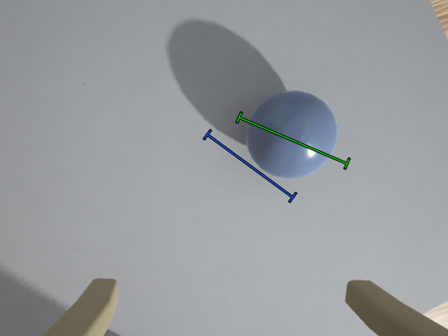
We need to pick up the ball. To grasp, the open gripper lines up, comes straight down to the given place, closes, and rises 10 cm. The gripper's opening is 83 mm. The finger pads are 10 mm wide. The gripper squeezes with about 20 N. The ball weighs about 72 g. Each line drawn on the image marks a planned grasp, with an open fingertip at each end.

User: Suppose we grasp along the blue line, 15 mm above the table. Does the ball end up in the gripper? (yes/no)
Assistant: no
